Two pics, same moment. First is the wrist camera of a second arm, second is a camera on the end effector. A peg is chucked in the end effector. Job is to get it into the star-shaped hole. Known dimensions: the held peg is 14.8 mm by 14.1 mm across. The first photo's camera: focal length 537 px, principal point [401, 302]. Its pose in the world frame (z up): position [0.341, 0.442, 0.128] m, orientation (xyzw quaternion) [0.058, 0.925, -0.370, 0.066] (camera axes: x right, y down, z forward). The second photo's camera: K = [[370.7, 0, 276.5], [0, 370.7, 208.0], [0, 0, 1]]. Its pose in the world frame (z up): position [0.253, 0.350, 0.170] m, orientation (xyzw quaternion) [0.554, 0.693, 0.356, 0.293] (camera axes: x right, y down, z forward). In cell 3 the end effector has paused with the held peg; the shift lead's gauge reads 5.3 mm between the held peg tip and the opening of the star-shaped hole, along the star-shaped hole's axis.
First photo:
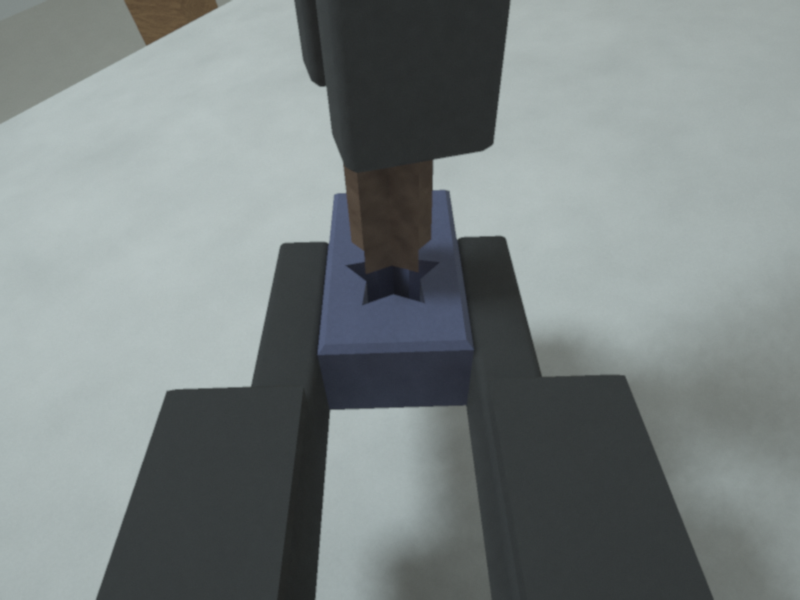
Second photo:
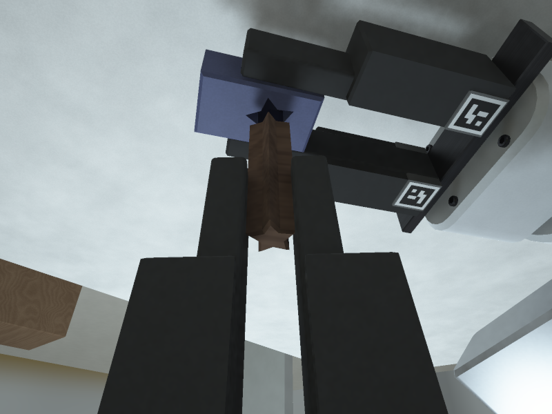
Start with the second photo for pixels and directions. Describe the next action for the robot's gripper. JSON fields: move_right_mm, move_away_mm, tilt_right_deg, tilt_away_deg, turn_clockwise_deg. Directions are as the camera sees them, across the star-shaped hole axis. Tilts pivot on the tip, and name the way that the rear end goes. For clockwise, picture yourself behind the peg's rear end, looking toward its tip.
{"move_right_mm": 0.1, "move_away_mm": 0.0, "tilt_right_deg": 0, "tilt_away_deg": 0, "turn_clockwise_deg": 0}
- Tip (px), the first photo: [391, 253]
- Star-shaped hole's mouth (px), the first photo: [392, 274]
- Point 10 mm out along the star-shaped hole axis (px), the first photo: [391, 233]
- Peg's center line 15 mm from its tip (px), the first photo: [388, 183]
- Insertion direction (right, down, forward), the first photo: [0.02, 0.69, 0.73]
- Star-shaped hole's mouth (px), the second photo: [270, 120]
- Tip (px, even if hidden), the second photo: [270, 128]
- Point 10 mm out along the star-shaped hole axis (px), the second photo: [270, 135]
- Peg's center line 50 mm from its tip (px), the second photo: [272, 228]
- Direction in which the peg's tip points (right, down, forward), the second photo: [-0.02, -0.73, 0.69]
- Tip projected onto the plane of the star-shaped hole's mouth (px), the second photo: [269, 120]
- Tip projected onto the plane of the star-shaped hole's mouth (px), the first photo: [392, 274]
